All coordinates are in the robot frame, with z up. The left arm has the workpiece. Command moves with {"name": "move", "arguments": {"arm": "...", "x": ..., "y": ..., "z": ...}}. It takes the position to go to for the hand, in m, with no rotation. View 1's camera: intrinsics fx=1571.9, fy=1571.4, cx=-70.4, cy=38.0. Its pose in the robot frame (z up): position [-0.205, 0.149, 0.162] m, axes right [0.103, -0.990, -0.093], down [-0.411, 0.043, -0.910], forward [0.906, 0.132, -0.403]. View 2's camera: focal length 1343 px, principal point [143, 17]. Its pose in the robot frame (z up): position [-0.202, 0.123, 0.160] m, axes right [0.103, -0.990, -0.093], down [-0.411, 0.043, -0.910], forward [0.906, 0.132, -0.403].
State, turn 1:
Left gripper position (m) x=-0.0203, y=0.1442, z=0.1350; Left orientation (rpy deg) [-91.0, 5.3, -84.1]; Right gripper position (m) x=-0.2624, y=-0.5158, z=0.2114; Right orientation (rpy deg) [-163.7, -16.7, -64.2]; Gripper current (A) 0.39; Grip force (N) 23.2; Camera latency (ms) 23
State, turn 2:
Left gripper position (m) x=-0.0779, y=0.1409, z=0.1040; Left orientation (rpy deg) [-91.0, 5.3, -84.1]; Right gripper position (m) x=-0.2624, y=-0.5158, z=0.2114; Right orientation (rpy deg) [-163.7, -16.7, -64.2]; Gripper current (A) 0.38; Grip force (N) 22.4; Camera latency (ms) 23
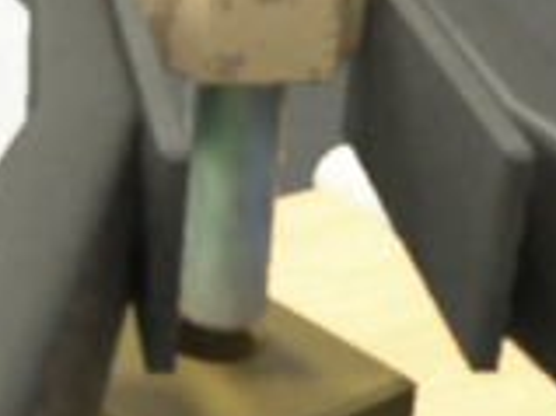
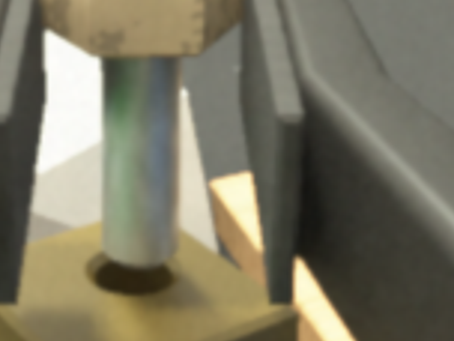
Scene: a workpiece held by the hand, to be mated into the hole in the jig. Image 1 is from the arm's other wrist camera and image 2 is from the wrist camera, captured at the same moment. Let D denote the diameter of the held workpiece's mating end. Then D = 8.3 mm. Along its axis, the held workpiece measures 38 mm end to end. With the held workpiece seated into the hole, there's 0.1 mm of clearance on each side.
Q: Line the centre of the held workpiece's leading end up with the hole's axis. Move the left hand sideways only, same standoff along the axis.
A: {"name": "move", "arguments": {"arm": "left", "x": -0.0780, "y": 0.1417, "z": 0.1041}}
